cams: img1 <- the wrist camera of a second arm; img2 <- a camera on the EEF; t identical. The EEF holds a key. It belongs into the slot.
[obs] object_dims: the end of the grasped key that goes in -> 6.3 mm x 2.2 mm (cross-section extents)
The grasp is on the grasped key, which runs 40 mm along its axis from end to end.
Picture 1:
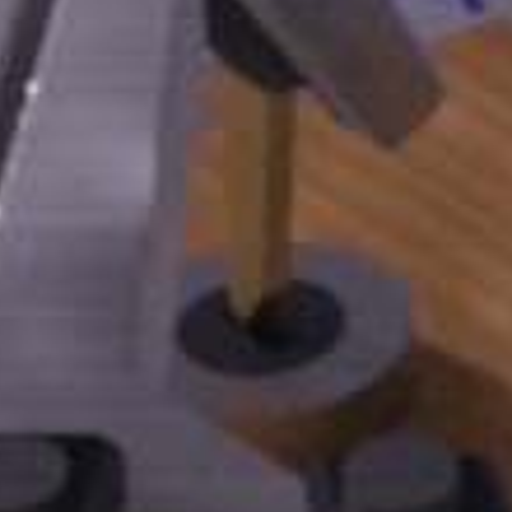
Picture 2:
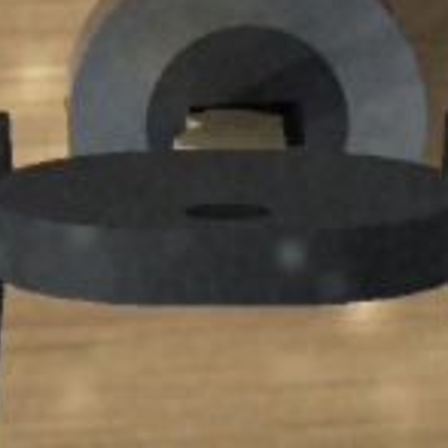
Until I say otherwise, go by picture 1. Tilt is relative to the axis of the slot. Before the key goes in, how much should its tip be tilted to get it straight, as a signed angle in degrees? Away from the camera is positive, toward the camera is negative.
+8°
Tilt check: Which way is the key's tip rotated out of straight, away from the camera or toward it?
The tip is rotated 8° toward the camera.
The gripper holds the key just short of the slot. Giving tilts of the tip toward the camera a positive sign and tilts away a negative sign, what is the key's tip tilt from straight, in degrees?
+8°
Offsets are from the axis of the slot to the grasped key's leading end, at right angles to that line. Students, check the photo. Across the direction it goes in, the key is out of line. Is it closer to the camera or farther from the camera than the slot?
Farther
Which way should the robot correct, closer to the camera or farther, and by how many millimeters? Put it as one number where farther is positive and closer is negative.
-1 mm
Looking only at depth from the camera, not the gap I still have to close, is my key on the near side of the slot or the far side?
It's on the far side.
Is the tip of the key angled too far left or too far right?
Too far left
